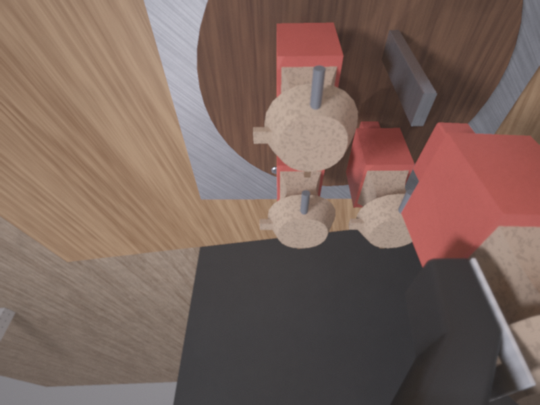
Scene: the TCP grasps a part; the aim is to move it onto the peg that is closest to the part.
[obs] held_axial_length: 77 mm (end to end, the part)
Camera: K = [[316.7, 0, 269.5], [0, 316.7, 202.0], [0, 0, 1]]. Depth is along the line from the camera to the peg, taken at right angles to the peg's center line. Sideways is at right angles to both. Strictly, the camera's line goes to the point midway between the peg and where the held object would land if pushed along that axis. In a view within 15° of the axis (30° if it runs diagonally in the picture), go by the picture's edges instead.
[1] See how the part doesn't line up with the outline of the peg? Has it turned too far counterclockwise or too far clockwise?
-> clockwise
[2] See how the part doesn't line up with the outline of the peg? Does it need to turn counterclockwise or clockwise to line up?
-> counterclockwise
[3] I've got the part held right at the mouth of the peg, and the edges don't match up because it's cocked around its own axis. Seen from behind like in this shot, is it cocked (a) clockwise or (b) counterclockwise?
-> a
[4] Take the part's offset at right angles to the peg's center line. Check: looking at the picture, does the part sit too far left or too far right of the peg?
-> Too far left
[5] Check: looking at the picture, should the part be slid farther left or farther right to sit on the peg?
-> Farther right
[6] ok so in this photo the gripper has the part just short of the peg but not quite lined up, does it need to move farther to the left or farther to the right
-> farther to the right
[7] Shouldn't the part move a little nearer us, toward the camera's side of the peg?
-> Yes
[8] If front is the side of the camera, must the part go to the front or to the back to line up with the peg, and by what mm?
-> To the front, 1.2 mm.
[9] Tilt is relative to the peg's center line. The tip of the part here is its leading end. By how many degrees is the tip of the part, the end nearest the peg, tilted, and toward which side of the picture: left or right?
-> 3° to the left
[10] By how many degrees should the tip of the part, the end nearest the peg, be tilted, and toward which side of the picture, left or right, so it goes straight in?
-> 3° to the right
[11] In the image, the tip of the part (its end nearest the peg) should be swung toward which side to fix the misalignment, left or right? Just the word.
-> right
